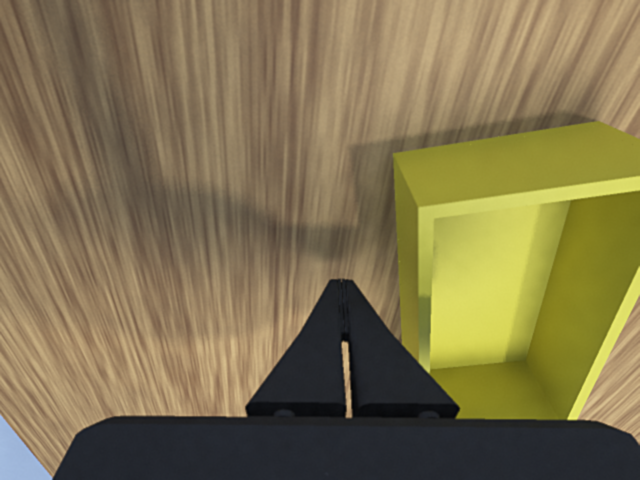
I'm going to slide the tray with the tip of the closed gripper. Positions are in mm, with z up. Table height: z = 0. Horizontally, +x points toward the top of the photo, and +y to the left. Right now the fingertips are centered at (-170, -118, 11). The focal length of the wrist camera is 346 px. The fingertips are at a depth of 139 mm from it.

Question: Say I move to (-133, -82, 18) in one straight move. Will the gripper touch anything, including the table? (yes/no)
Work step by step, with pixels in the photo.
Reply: Path of the gripper's tip: (340, 283) to (234, 212)
Height above the table: 11 mm to 18 mm
Nothing is in the way.
Answer: no

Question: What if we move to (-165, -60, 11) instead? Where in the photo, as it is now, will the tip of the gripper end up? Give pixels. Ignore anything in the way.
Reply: (193, 273)
